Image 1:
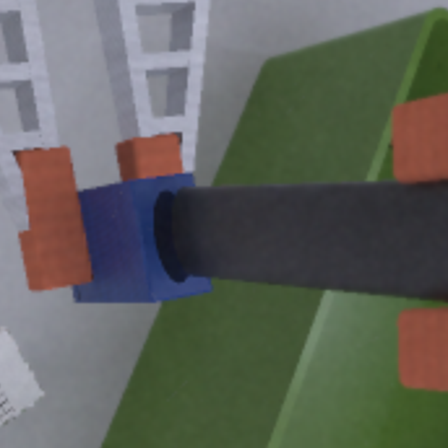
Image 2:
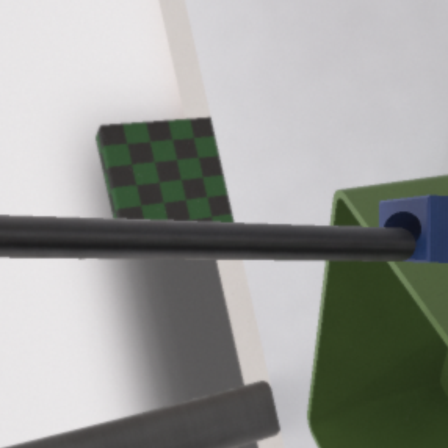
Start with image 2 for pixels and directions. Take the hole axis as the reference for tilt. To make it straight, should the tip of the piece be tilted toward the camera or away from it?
The tip should be tilted 3° away from the camera.

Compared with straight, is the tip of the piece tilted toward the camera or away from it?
The tip is tilted 3° toward the camera.

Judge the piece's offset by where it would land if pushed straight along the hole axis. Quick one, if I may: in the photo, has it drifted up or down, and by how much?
Down, 2.4 mm

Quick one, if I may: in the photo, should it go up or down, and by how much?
Up, 2.4 mm
